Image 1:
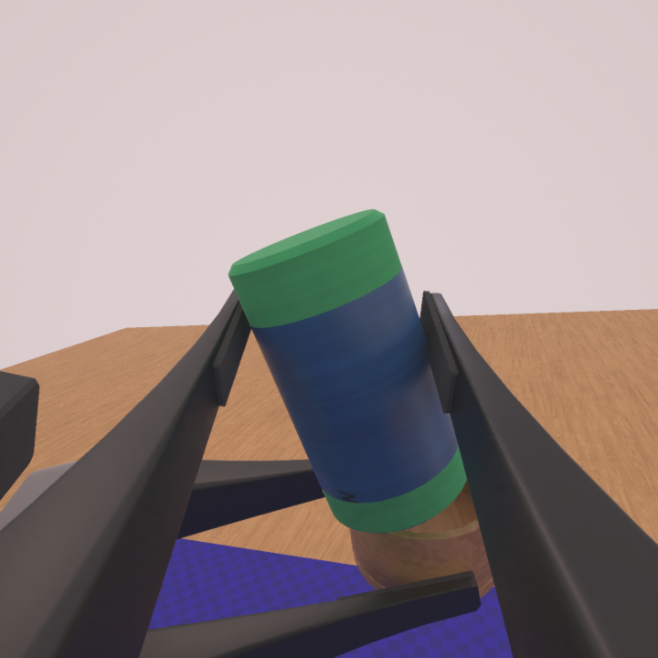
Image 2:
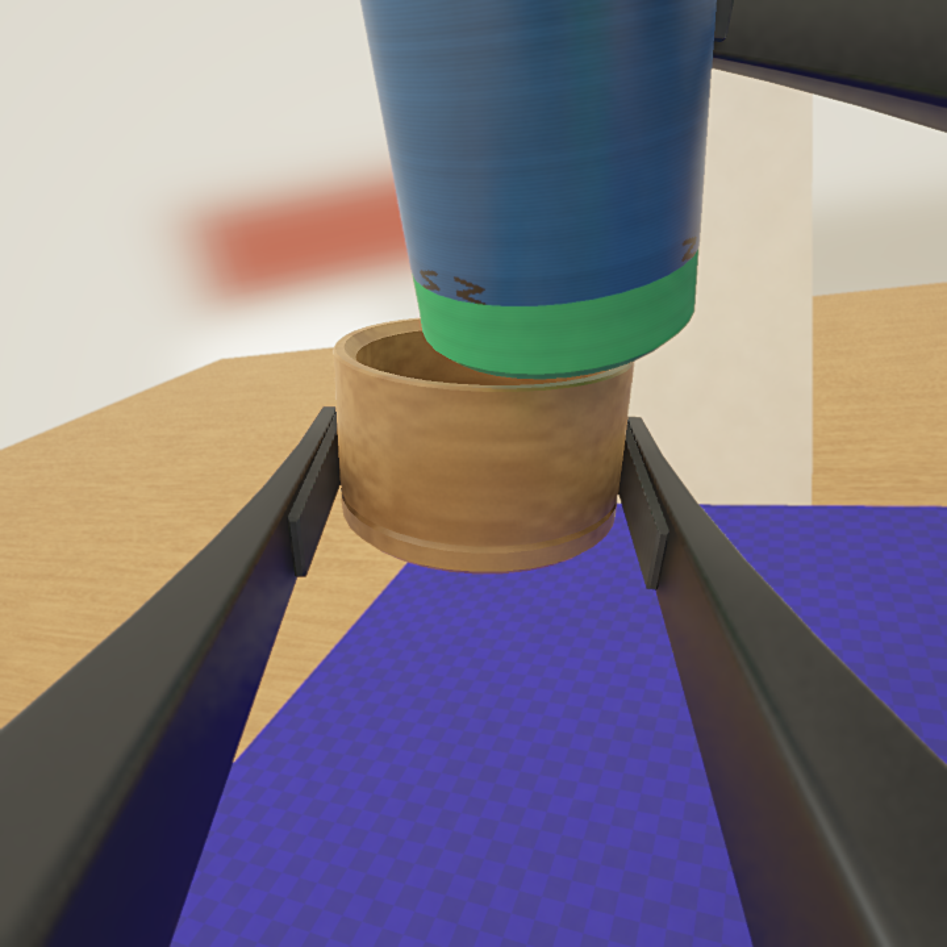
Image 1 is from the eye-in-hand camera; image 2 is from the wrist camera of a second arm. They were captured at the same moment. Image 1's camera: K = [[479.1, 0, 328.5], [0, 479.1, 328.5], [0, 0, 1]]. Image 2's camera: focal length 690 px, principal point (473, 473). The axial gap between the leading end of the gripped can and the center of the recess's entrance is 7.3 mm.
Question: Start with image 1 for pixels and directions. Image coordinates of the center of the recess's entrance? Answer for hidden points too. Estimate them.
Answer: (422, 472)

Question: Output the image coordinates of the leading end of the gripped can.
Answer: (398, 484)

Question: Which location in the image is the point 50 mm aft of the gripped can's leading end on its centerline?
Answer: (343, 340)

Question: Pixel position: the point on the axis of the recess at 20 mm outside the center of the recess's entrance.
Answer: (420, 424)

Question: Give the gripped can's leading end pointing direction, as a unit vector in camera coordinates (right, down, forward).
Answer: [0.35, 0.90, 0.26]

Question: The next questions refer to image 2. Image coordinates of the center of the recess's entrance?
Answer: (484, 345)

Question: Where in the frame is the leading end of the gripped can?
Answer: (555, 318)

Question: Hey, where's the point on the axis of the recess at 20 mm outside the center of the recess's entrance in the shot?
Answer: (487, 230)

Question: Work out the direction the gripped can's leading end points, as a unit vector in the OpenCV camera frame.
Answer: [0.13, 0.79, 0.60]

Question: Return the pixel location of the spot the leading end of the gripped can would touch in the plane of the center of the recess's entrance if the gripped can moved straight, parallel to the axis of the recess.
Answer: (552, 361)

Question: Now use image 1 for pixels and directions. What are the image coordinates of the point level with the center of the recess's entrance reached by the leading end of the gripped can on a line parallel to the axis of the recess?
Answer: (399, 502)

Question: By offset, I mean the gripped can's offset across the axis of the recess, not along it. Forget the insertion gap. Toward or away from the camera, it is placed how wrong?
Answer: Too much toward the camera

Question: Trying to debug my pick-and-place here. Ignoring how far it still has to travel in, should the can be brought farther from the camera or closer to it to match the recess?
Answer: Farther

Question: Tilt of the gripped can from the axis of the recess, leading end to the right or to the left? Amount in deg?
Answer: Right, 14.2°

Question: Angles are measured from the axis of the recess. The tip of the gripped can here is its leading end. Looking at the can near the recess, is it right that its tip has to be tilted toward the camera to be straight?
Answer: No

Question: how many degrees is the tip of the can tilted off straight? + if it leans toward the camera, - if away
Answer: +6.7°

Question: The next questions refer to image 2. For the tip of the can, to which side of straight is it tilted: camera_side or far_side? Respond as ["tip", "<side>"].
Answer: ["tip", "far_side"]

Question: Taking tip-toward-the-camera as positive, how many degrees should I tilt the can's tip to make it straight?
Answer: 13.6 degrees
